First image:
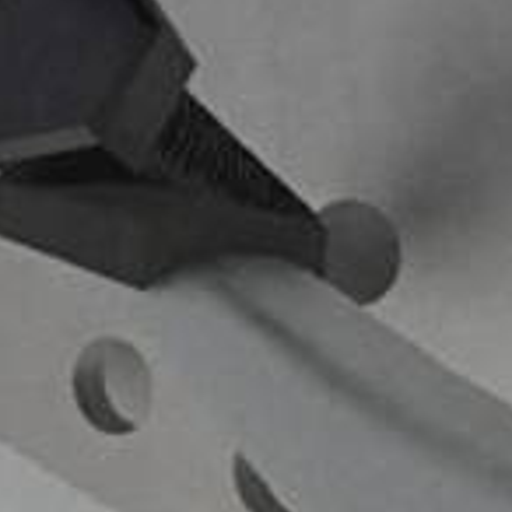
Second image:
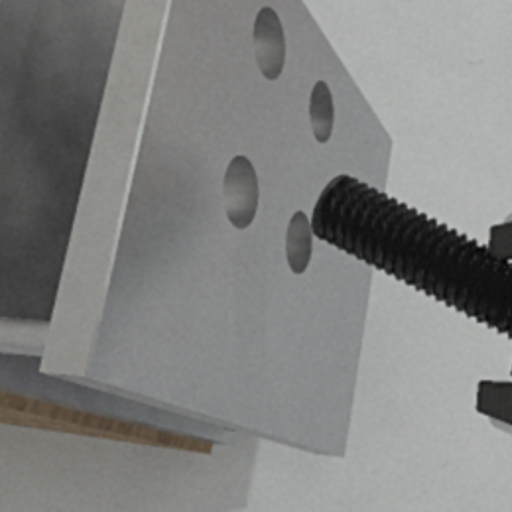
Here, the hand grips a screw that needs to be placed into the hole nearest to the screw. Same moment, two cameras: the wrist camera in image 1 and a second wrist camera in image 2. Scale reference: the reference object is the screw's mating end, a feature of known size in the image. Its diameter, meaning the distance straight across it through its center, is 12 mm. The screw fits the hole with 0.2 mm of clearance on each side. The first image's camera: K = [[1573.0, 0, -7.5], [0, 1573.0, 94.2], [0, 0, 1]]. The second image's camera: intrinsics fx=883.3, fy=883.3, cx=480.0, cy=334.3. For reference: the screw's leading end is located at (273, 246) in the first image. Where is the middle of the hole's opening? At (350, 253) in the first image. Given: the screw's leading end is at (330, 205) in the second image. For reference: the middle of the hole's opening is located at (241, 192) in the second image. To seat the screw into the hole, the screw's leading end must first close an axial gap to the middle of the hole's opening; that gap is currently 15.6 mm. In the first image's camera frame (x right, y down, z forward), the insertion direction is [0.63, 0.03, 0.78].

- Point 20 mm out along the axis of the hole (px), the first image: (263, 263)
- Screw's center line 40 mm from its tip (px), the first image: (89, 89)
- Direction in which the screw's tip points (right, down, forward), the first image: [0.54, 0.42, 0.73]
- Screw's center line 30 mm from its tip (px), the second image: (486, 285)
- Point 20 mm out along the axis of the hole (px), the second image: (352, 196)
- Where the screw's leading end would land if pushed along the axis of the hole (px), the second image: (245, 201)
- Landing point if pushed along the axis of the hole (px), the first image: (339, 240)
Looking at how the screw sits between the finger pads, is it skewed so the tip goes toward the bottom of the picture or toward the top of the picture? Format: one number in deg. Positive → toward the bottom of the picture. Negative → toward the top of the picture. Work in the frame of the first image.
23
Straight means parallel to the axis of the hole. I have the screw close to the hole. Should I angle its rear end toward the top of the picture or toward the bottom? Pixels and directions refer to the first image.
Bottom
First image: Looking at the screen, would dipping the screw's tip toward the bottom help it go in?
No
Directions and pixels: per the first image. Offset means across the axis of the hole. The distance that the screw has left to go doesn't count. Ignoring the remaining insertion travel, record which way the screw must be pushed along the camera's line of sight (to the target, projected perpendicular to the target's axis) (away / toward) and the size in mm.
Toward, 1 mm
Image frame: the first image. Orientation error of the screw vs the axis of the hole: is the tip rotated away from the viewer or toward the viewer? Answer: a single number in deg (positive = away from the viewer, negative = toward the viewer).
7
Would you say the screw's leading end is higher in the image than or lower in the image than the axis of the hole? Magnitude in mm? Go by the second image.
Lower, 1 mm
